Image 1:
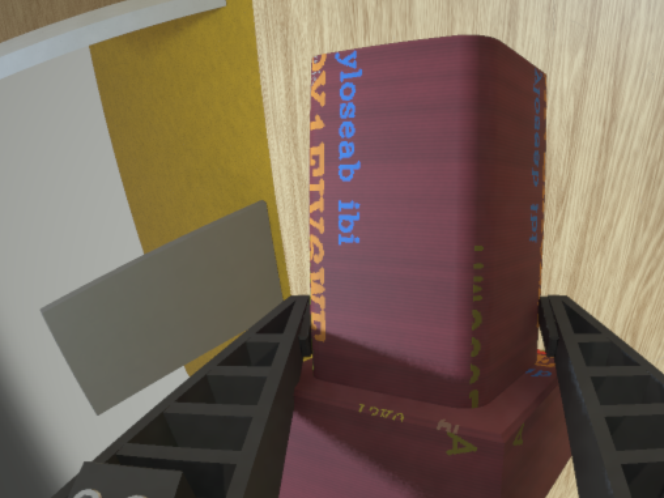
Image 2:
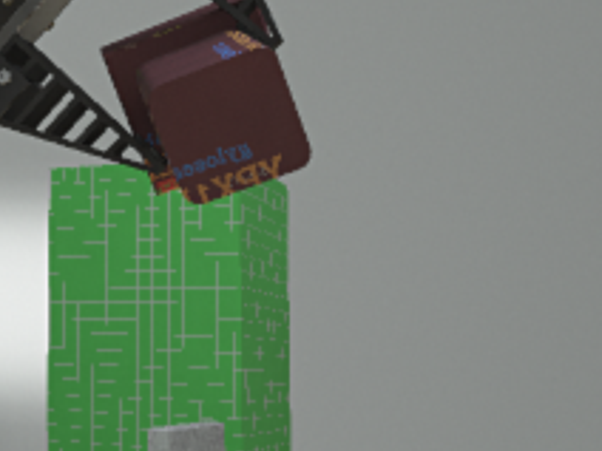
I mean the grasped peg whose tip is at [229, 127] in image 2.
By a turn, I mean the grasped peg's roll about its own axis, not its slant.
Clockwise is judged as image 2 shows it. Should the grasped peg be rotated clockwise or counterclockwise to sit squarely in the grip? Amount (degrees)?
27.5° counterclockwise
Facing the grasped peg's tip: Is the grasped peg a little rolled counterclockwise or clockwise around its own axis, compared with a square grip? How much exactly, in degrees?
27.5° clockwise
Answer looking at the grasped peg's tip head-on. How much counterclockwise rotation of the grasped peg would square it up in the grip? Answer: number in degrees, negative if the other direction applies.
27.5
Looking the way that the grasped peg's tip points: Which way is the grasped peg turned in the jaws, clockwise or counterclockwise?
Counterclockwise
